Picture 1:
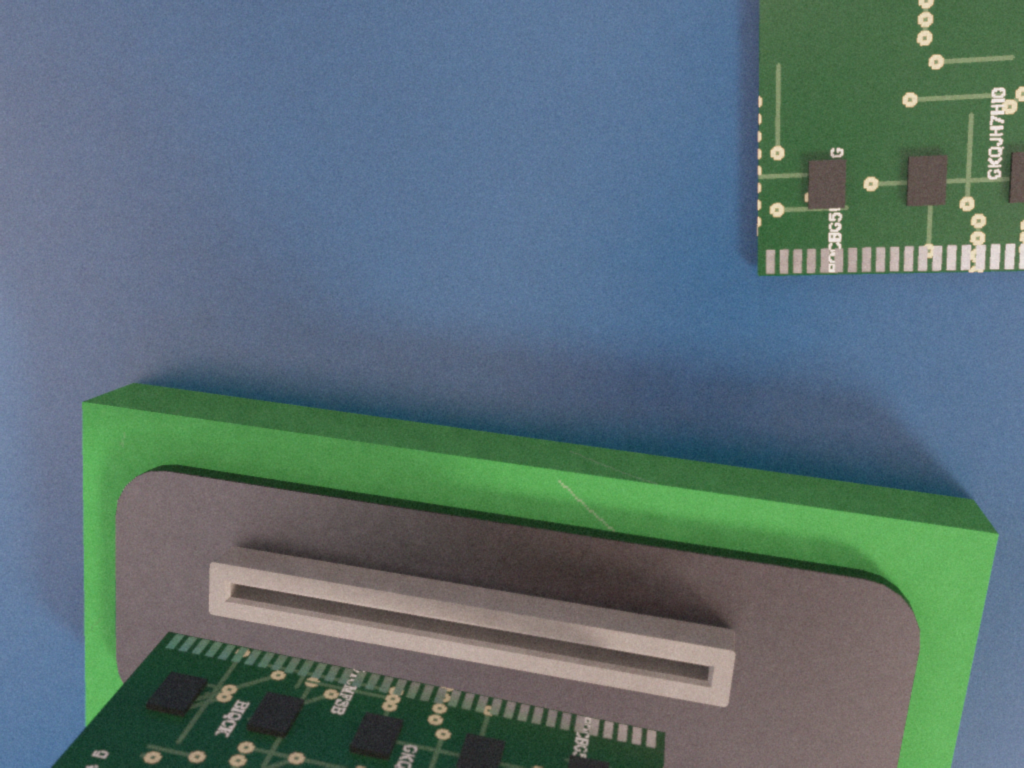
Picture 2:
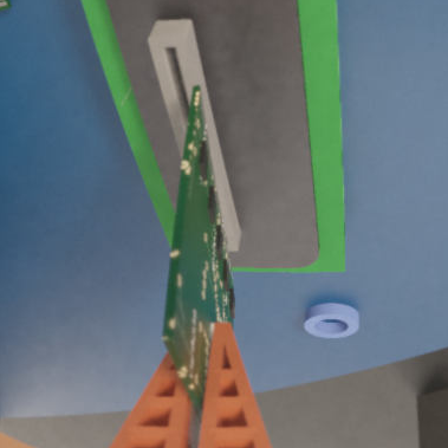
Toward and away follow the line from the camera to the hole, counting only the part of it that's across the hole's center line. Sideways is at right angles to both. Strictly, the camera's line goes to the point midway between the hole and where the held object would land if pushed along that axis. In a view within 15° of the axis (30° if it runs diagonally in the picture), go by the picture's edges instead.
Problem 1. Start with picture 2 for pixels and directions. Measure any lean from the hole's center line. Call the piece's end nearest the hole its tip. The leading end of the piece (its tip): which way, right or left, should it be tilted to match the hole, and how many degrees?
Right, 5.4°
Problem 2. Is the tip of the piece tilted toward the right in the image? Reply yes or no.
no
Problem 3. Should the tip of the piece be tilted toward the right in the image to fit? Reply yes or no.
yes
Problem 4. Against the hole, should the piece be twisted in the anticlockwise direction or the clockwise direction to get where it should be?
anticlockwise
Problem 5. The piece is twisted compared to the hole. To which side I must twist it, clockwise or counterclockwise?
Counterclockwise
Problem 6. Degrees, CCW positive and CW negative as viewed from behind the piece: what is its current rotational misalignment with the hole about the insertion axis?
-3.0°
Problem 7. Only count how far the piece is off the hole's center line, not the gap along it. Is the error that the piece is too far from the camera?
Yes
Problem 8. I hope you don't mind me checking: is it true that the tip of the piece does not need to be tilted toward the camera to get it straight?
No
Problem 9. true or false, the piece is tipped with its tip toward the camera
false
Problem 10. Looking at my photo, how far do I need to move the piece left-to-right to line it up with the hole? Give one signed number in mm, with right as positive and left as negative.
-6 mm
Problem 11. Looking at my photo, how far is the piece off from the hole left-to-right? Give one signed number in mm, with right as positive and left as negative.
+6 mm
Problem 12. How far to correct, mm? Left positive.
6 mm
